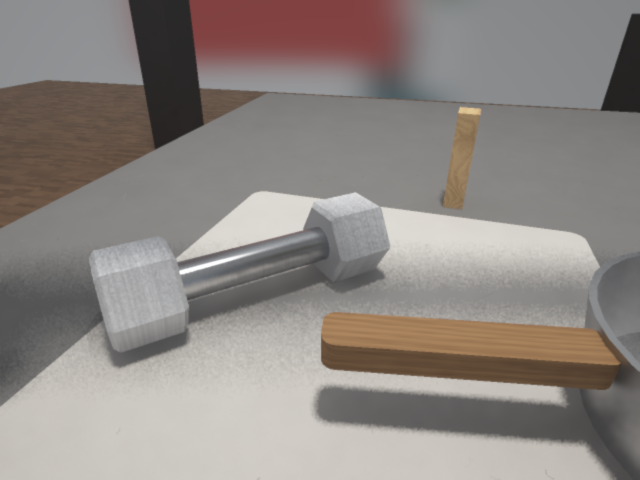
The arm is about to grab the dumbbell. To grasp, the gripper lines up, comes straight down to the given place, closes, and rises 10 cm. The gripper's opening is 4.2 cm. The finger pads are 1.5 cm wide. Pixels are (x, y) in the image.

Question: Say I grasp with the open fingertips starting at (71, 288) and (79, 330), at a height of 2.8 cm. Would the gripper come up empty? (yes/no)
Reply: yes
